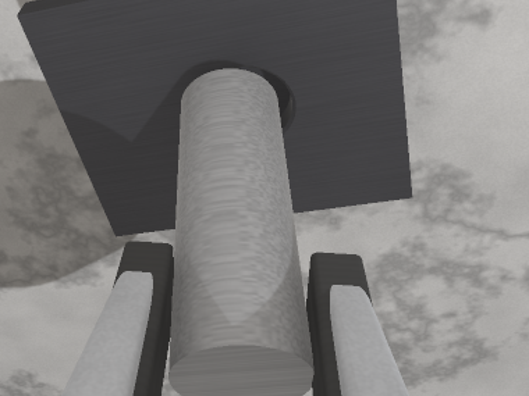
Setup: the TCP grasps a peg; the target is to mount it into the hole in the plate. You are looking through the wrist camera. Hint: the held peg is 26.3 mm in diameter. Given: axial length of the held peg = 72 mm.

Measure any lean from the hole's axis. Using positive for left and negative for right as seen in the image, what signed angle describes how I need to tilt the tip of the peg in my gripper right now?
-2°
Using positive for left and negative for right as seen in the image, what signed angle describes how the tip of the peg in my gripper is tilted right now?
2°
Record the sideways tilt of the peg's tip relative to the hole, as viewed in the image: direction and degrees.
Left, 2°
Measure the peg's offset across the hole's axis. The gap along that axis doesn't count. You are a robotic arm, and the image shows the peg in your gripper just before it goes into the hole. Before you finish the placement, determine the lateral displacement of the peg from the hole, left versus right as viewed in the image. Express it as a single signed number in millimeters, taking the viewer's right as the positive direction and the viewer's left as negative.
-4 mm
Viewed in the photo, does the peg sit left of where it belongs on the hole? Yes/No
Yes
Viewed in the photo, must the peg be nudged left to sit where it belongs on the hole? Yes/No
No
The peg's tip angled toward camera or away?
toward
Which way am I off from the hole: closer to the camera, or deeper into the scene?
Closer to the camera.
